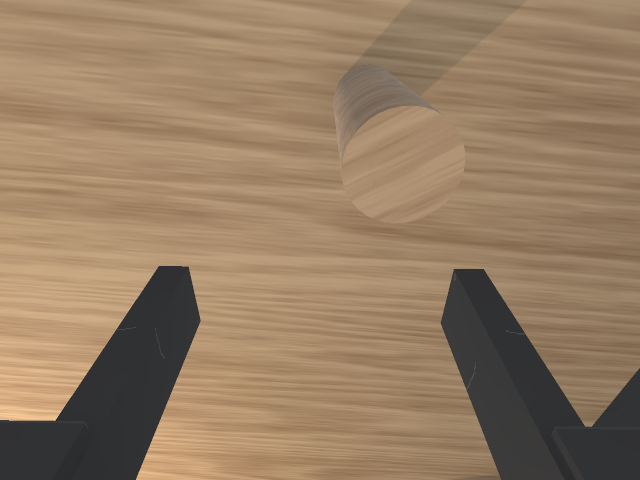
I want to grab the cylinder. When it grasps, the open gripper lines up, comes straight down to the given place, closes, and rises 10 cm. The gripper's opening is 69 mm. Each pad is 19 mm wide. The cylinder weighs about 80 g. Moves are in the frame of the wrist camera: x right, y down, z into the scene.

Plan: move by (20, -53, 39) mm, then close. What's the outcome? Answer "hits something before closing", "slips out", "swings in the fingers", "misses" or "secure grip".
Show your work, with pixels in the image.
Open fingertips: (282, 139) and (460, 140)
Their height above the table: 83 mm
Way in: clear.
The fingers overlap it by 30 mm from their tips.
Width at the pads: 40 mm
Once gripped, the pads press on it head-on.
Weight: about 80 g
Center of mass: (379, 125), 1 mm horizontally from the middle of where it's gripped
The pads can hold that.
Answer: secure grip

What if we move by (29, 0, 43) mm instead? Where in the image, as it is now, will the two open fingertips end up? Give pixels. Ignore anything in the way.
(306, 275) and (479, 276)

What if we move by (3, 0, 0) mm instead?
(207, 290) and (455, 292)
